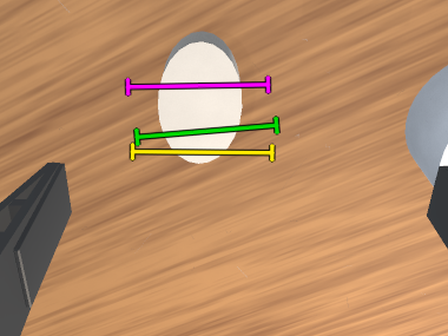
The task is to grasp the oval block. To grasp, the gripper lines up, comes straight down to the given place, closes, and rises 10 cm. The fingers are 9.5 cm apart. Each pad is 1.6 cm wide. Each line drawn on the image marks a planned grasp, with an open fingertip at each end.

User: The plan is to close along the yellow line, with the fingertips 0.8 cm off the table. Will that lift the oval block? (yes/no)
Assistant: no
